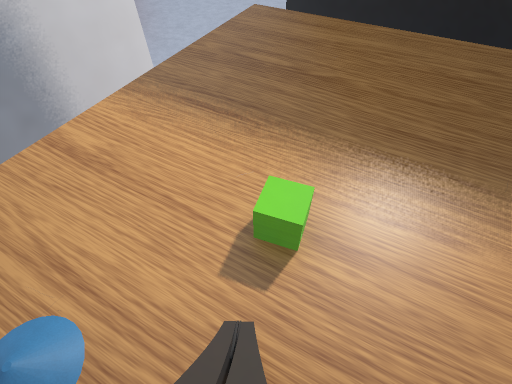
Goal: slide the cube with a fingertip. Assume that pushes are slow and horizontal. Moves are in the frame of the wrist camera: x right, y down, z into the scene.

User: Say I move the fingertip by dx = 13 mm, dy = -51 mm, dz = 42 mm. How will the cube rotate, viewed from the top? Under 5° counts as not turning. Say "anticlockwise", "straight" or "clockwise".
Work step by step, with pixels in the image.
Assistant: The push goes from [239, 329] to [265, 212].
In the image, it goes mostly up.
The center of mass is at [283, 213].
The push's line passes left of the center of mass.
Pushing up, left of the center of mass, turns it clockwise.
Answer: clockwise

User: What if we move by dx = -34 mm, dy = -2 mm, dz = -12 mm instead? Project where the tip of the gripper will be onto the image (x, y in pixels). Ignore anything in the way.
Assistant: [155, 337]

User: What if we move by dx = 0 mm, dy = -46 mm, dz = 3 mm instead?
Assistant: [239, 229]
